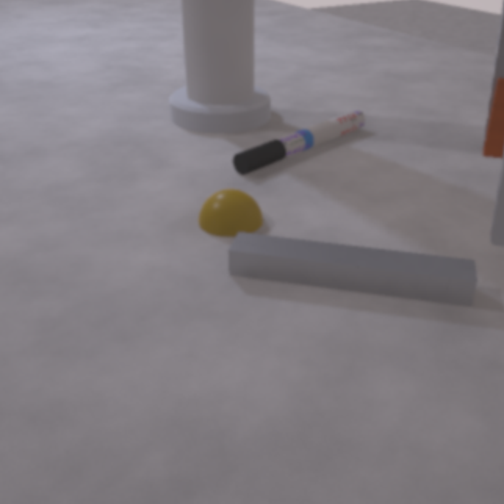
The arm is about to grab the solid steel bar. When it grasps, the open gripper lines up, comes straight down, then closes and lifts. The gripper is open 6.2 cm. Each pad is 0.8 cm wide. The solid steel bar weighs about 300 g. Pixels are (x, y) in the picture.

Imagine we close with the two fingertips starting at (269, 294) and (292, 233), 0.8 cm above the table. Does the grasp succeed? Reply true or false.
true
